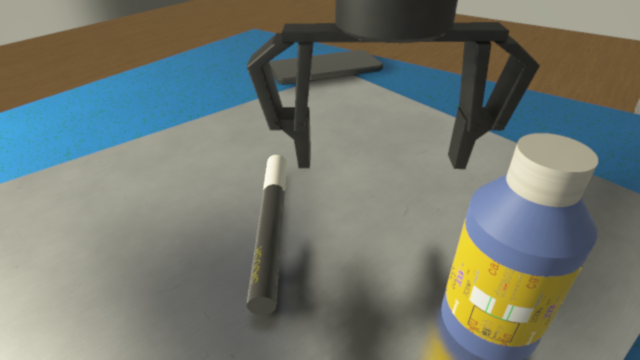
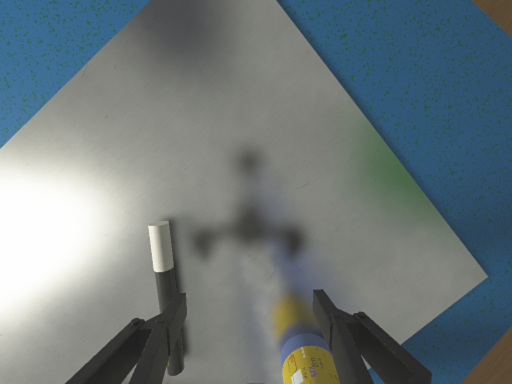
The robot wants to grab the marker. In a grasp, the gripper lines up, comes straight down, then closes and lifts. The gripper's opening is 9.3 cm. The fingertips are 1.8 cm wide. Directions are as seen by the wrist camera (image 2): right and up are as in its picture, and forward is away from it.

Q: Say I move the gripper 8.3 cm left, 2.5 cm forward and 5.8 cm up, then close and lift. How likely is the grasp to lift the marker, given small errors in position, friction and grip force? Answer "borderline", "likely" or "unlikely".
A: likely

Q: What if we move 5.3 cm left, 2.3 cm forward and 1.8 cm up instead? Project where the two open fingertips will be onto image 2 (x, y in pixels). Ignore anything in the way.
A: [131, 269] and [242, 266]

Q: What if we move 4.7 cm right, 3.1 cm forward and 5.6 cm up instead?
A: [251, 221] and [357, 219]

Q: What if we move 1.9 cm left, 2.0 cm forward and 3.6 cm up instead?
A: [170, 248] and [283, 246]
